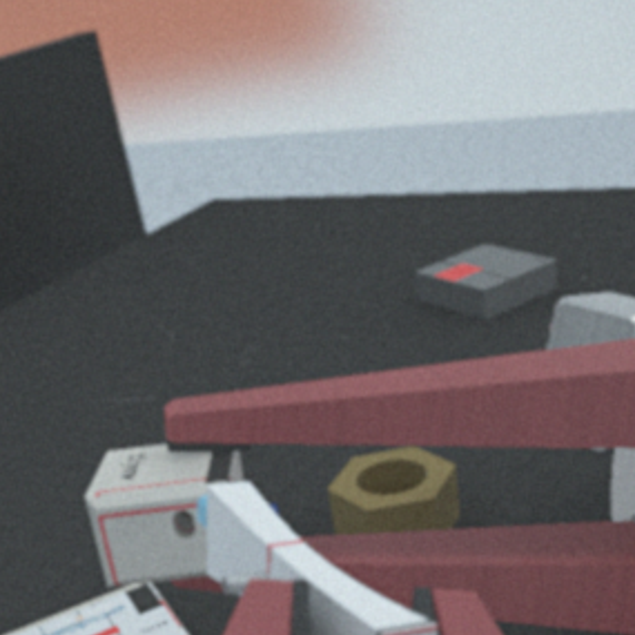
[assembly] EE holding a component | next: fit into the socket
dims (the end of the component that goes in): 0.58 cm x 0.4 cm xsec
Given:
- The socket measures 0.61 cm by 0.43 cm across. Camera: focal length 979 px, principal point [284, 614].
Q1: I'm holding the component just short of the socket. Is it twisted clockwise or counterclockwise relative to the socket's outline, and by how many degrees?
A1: Clockwise, 11 degrees.

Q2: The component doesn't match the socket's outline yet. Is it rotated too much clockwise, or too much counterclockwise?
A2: It's rotated too much clockwise.

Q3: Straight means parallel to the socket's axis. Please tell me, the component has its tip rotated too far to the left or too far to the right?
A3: Too far to the left.

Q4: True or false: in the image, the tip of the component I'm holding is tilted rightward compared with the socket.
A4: False

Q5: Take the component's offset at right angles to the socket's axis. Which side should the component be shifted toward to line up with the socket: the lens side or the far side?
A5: the far side

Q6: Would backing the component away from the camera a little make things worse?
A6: No

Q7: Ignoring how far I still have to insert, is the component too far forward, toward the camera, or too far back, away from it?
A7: It's too far forward.

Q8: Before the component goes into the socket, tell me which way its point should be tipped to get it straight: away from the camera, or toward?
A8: Toward

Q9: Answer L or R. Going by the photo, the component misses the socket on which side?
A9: R
